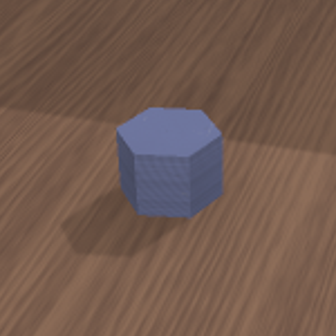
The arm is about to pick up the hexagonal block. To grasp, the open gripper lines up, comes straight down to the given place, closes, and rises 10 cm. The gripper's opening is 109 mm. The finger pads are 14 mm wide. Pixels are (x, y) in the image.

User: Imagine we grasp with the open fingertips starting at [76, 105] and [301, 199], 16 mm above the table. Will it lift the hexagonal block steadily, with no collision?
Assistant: Yes
